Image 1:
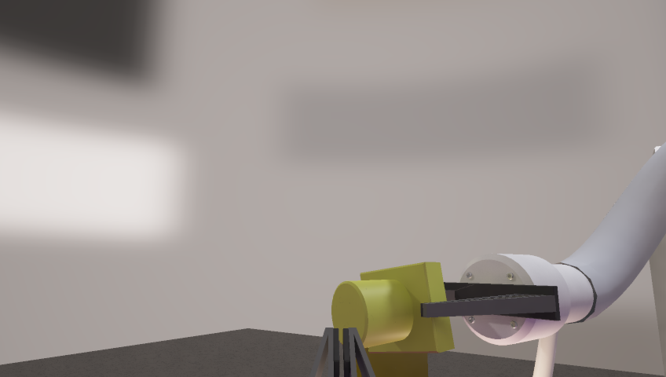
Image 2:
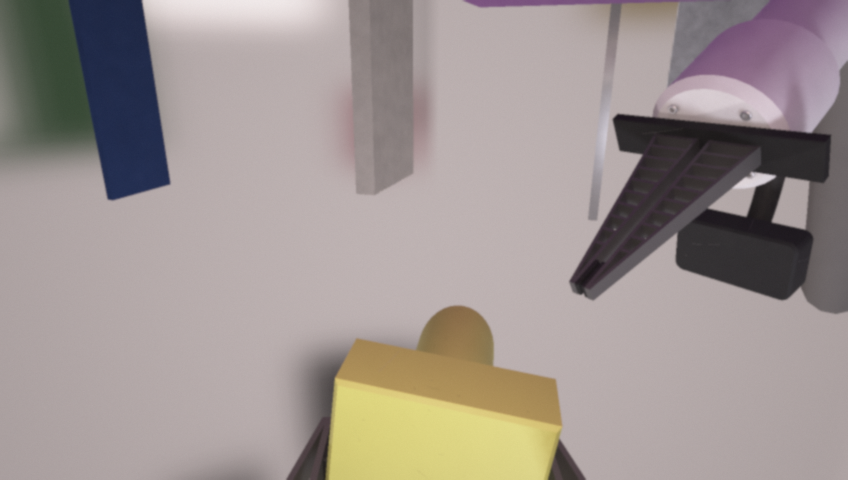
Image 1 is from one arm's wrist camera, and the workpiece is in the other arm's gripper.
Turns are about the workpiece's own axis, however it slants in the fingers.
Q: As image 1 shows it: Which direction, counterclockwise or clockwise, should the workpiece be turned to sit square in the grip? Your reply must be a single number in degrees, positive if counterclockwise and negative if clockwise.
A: -8
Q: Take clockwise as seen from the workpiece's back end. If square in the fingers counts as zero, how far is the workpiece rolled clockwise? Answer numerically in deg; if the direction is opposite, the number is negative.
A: 8
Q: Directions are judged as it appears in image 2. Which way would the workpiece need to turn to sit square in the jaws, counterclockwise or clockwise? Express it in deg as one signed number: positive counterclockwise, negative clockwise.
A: 8
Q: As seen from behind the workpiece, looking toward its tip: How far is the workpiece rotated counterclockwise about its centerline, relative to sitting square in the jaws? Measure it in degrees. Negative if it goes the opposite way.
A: -8
